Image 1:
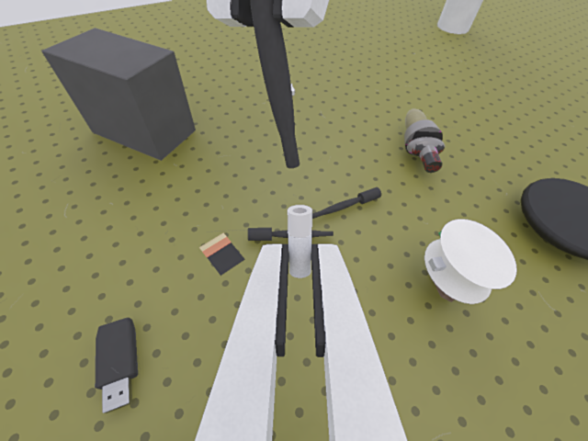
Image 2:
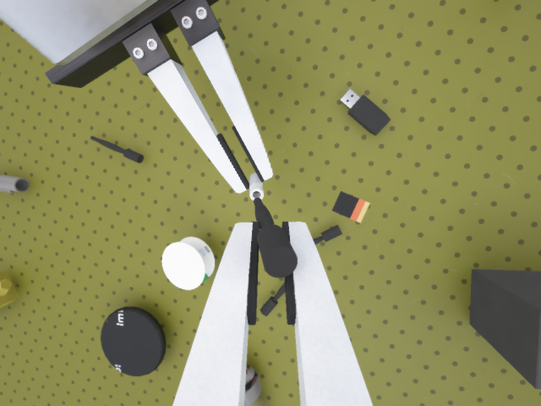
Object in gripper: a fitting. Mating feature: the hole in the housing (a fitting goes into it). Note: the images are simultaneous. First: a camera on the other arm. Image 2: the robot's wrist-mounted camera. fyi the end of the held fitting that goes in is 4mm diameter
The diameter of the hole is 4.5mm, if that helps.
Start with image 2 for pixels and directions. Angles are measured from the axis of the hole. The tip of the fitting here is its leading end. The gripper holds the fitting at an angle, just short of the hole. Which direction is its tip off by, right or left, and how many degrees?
Left, 4.7 degrees

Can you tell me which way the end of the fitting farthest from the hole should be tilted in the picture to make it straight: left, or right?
Left

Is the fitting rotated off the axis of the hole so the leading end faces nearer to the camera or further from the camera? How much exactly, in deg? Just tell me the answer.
Further, 11.0 degrees

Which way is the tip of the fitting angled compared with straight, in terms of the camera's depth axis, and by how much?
Away from the camera, 11.0°

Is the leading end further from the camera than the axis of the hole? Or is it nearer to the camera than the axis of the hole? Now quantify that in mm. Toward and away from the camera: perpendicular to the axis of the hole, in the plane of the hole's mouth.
Nearer, 4.1 mm

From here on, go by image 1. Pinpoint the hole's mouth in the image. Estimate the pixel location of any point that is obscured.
[299, 210]

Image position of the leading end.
[293, 165]

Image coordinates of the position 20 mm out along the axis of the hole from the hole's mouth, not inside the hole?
[299, 146]

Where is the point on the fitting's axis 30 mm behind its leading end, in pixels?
[270, 41]

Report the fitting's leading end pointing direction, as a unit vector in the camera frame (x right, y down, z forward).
[0.17, 0.81, 0.57]

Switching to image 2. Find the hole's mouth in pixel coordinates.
[256, 195]

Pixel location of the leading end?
[257, 201]

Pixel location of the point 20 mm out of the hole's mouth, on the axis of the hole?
[258, 212]

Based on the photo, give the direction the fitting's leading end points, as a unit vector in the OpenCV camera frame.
[-0.15, -0.28, 0.95]

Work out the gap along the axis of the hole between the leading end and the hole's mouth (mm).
15.5 mm

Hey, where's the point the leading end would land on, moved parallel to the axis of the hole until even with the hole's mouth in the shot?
[256, 188]

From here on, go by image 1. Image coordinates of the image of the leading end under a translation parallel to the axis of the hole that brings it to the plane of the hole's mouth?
[293, 215]

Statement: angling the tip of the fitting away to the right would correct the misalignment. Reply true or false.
false

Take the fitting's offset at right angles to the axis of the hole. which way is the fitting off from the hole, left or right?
left
